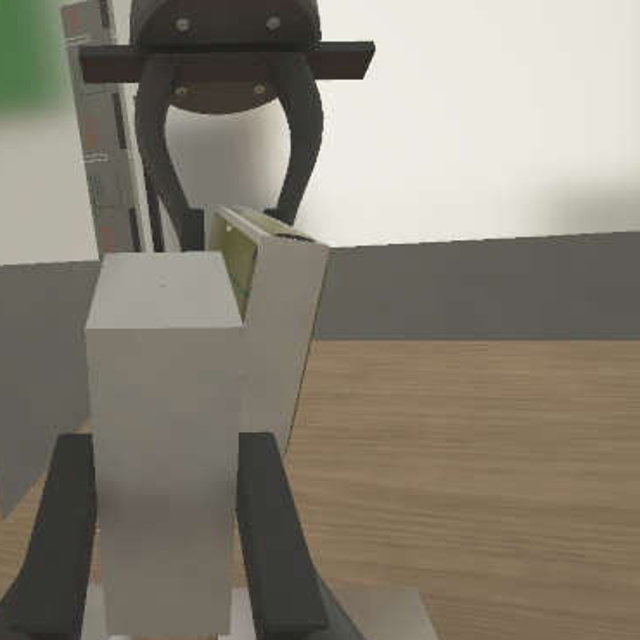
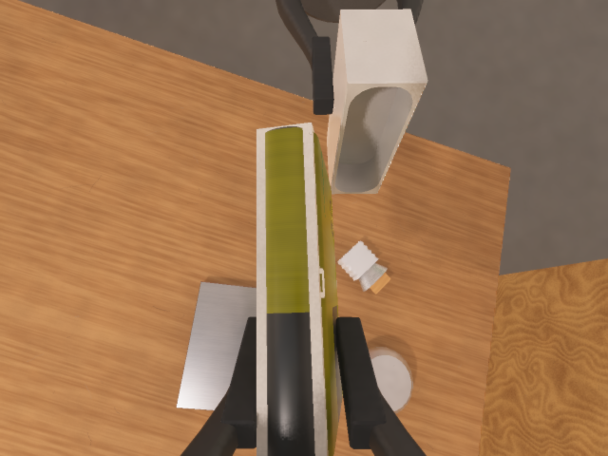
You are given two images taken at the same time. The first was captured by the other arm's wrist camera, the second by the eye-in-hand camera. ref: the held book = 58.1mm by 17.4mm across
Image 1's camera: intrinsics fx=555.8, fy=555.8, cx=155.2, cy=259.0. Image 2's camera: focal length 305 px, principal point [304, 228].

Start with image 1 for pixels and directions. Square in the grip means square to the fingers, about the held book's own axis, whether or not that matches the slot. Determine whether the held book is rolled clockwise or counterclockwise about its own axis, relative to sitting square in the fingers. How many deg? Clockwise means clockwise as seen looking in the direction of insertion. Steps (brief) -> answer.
Across its leading end, its midline runs from [238, 355] to [304, 364]
Square in the fingers, that would run from [237, 360] to [304, 359]
So it's rolled about 10° counterclockwise
Final answer: 10° counterclockwise
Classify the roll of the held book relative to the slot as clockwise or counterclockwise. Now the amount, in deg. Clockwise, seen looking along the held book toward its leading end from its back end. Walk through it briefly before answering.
Across its leading end, its midline runs from [238, 355] to [304, 364]
Matched to the slot, that would run from [237, 360] to [304, 359]
So it's rolled about 10° counterclockwise
Final answer: 10° counterclockwise
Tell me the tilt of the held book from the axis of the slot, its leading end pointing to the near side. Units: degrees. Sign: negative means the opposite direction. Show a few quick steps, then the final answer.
Leading end at [271, 360]
50 mm back along its center line: [237, 303]
If it were straight, that would be at [241, 276]
The difference has a component of 25.3 px to the far side
At about 2.89 px/mm, that's 25.3 / 2.89 = 8.8 mm
Its back end leans asin(8.8 / 50) = 10° that way, so its leading end points to the near side
Final answer: 10
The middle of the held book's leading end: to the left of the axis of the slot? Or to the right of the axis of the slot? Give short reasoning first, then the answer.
Leading end at [271, 360], slot at [164, 388]
Gap along the axis ≈ 7.9 mm
Pushed straight in, it lands at [278, 379]
Its miss has a component of 113.1 px right
Scale that way ≈ 4.63 px/mm
Offset = 113.1 / 4.63 = 24.4 mm
Final answer: Right
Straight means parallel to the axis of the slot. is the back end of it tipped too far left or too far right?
left
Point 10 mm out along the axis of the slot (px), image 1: [164, 364]
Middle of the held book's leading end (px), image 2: [301, 167]
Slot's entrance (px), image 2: [366, 152]
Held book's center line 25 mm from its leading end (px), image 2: [304, 235]
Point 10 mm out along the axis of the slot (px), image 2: [369, 175]
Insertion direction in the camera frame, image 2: [-0.01, -0.92, 0.39]
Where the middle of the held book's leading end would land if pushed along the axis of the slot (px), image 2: [301, 149]
